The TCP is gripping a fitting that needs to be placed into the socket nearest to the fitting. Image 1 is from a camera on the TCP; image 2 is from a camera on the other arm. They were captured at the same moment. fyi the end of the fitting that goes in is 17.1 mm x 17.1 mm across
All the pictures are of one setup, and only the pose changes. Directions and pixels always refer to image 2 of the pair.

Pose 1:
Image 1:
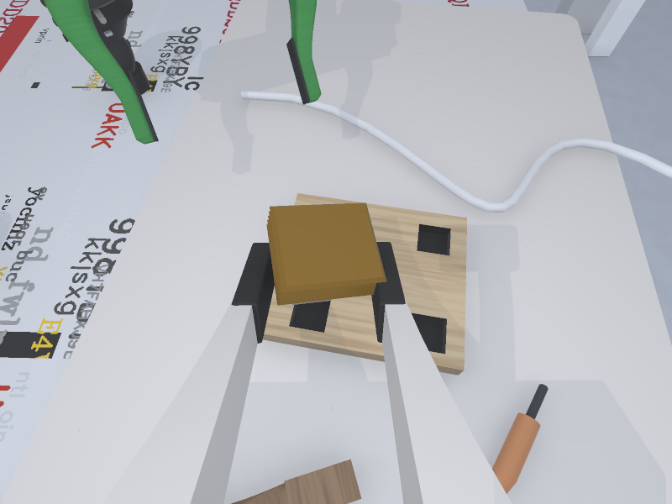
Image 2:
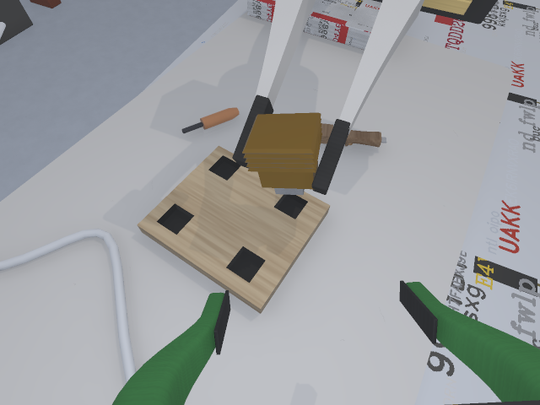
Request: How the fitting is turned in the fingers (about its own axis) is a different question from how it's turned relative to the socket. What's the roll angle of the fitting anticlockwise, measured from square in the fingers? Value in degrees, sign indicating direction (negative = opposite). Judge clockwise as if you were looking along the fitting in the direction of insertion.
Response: 11
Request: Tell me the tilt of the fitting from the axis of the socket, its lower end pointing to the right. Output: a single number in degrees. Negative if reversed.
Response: 13
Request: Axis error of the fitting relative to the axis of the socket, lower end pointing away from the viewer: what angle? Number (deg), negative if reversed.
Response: -6
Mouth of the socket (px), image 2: (291, 204)
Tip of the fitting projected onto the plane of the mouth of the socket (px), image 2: (288, 207)

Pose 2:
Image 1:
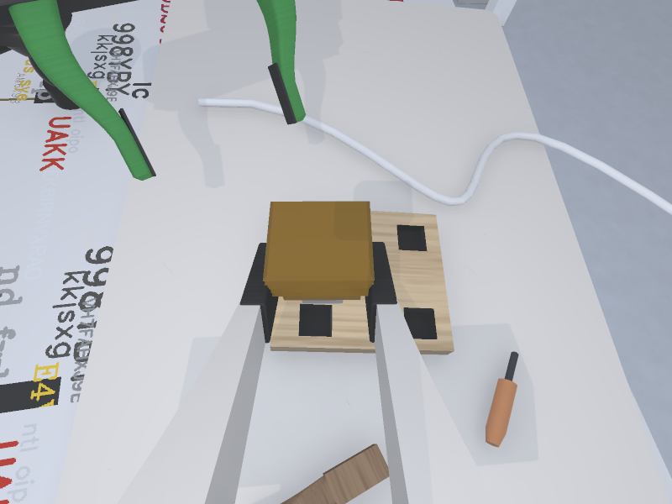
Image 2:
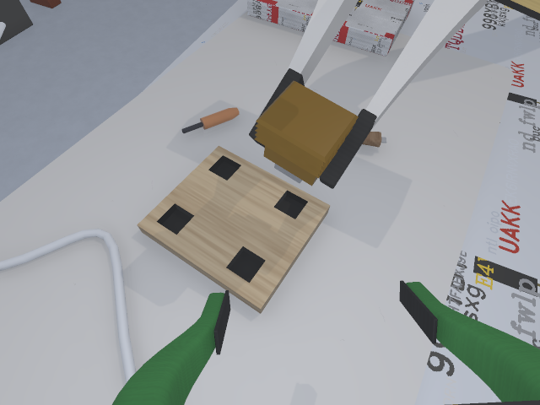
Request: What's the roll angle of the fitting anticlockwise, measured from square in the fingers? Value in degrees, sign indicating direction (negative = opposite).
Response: 0
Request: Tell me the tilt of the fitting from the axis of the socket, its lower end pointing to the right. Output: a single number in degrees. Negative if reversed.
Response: -5
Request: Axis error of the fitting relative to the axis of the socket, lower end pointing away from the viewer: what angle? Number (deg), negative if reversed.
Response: 6
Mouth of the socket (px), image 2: (291, 204)
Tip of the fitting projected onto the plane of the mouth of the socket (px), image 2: (288, 207)

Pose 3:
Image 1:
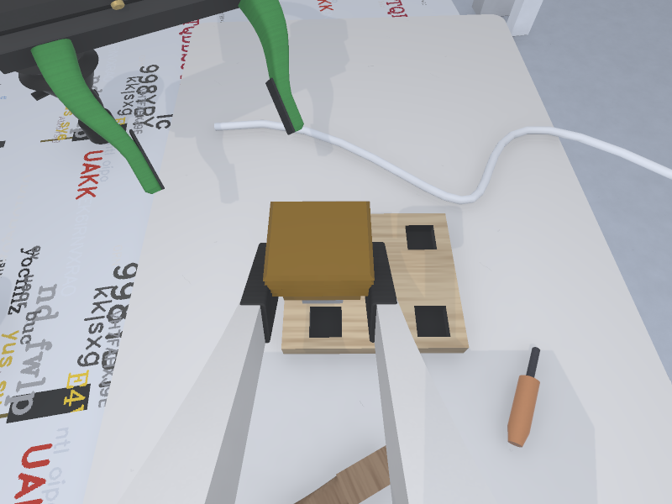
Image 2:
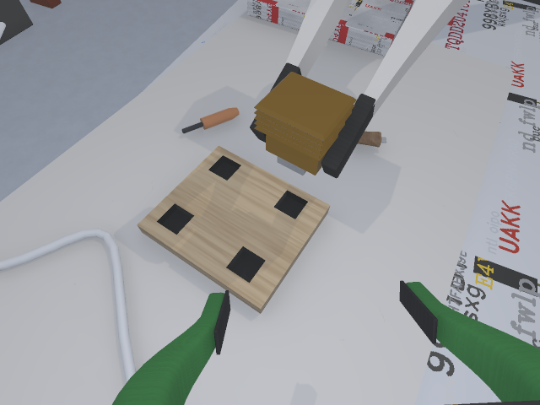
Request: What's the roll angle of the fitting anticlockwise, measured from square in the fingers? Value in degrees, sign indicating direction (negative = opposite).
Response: 0
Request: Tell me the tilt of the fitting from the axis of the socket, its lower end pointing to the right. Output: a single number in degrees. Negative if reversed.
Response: 0
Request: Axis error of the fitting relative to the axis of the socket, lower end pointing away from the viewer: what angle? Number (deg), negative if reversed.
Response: 0
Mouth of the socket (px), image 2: (291, 204)
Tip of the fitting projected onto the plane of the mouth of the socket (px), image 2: (291, 204)

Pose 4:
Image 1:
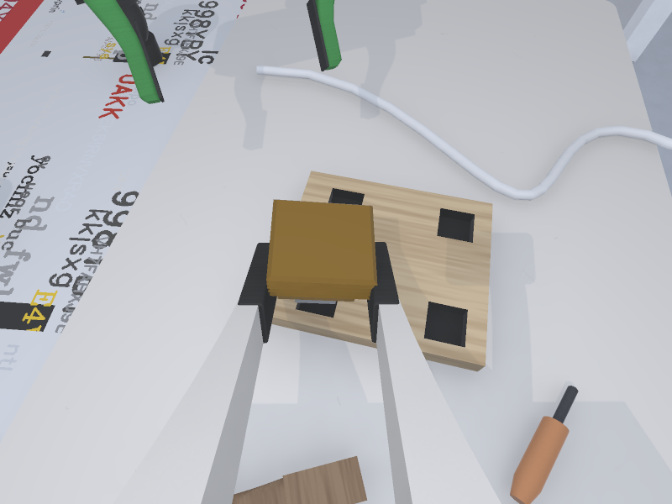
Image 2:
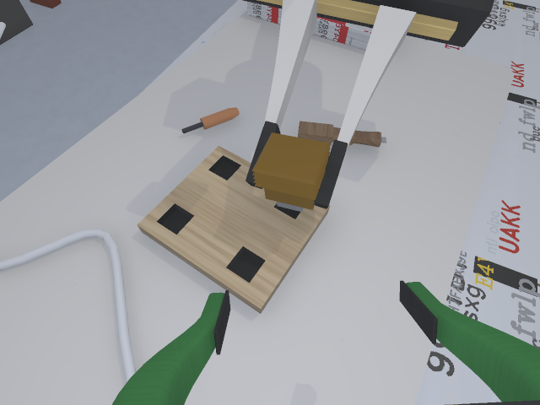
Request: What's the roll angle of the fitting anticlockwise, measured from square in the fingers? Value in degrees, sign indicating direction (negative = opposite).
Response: 0
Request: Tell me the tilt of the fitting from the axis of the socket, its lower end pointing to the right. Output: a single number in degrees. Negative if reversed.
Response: 6
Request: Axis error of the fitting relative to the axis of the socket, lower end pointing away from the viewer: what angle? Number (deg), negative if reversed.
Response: -2
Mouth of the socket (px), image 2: (291, 204)
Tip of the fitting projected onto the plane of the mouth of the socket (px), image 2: (292, 206)

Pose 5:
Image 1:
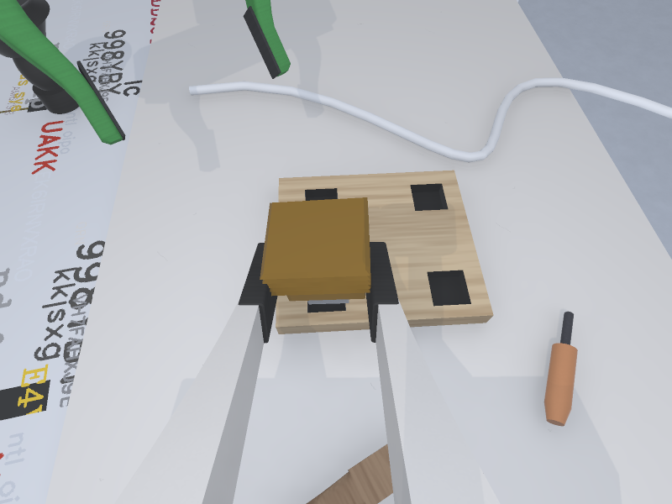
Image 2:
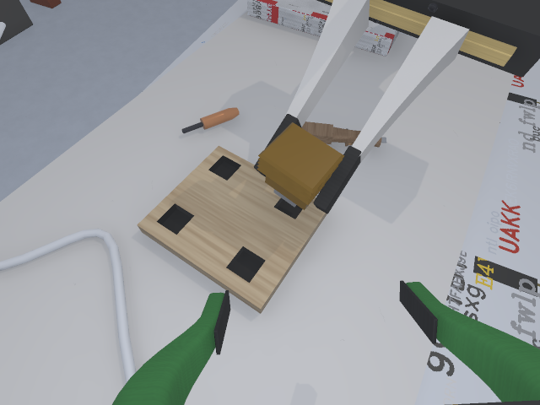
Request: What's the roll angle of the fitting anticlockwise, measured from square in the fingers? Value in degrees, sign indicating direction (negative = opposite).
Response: -1
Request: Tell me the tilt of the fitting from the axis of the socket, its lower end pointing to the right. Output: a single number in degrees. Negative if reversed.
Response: -4
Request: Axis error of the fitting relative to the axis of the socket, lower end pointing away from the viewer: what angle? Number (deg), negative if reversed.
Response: 4
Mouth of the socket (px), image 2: (291, 204)
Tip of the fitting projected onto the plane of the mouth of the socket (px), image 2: (290, 201)
